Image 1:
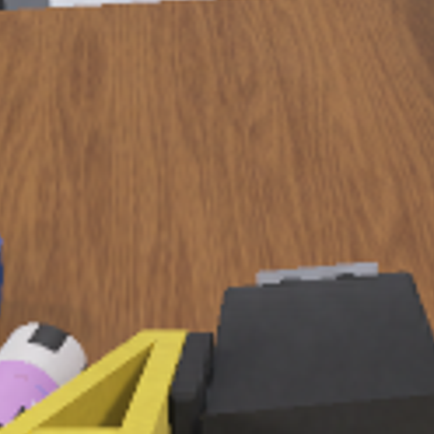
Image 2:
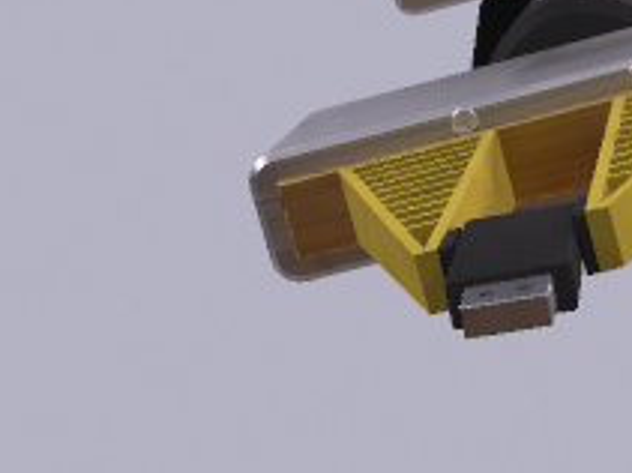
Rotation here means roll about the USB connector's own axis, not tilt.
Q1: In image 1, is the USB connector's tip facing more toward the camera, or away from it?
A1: Away
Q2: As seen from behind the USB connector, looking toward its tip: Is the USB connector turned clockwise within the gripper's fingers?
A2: No
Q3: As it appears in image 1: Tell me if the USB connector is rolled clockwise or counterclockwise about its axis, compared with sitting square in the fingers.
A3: Counterclockwise
